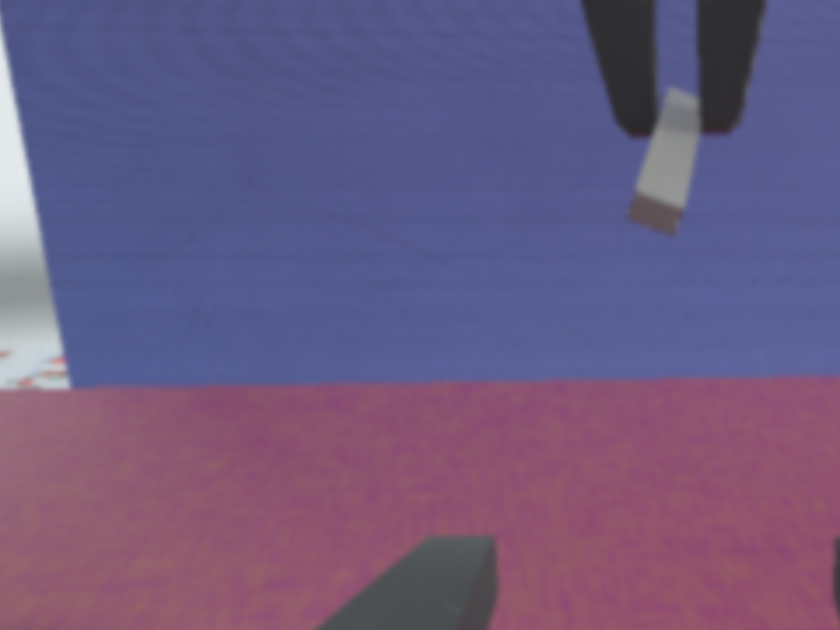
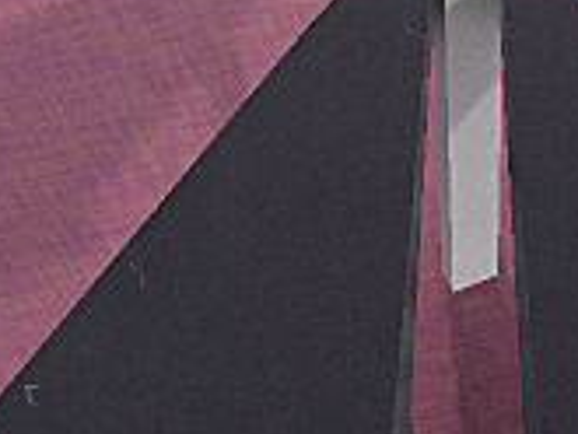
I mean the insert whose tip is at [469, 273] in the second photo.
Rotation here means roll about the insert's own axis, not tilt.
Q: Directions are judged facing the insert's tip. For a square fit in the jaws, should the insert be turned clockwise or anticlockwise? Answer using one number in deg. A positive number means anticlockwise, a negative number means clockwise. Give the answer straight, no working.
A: 24
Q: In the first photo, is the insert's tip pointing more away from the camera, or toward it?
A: Toward
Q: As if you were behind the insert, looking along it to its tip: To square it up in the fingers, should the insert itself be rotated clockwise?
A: Yes
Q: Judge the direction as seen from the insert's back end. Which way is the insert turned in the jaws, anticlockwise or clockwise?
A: Anticlockwise
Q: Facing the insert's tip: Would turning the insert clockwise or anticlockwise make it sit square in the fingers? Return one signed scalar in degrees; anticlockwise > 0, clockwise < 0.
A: 24
